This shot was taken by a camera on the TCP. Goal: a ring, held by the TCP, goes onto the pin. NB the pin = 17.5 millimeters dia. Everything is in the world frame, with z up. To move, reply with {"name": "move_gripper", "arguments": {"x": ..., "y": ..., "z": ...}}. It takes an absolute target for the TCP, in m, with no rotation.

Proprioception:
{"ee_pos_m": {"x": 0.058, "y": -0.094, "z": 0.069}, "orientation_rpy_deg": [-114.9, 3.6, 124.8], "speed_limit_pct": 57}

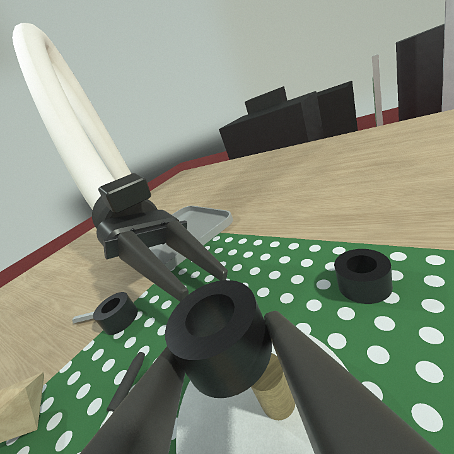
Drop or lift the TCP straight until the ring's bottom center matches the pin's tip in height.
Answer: {"name": "move_gripper", "arguments": {"x": 0.058, "y": -0.094, "z": 0.045}}
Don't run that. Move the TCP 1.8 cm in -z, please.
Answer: {"name": "move_gripper", "arguments": {"x": 0.058, "y": -0.094, "z": 0.051}}
